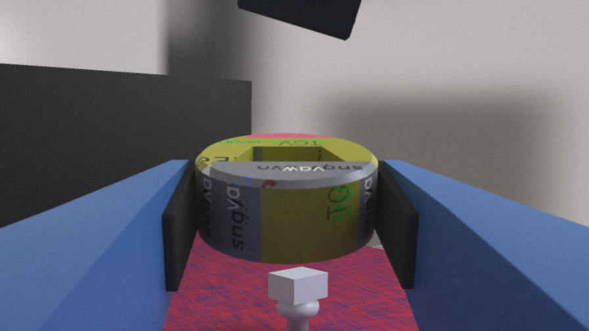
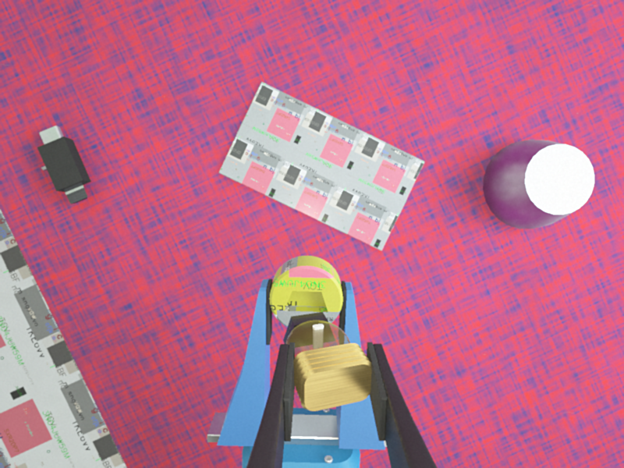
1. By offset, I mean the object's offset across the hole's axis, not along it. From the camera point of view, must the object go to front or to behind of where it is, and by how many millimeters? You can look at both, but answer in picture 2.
To behind, 2.2 mm
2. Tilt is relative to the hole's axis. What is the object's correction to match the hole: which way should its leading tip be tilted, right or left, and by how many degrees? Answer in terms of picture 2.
Right, 16 degrees
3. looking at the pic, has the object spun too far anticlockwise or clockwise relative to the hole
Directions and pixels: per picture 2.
anticlockwise
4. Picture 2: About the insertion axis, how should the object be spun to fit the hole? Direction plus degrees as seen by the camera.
CW 2°
